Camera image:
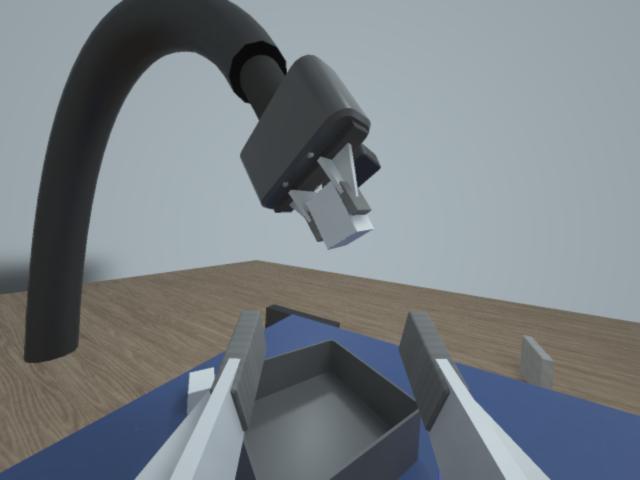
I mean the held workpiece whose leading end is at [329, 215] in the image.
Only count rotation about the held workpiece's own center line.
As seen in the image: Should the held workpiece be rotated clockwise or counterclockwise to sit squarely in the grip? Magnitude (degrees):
3° counterclockwise

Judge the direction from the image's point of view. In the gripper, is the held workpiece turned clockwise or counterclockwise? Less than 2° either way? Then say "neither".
Clockwise

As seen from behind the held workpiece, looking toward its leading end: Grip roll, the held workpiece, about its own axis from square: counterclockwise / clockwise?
Counterclockwise
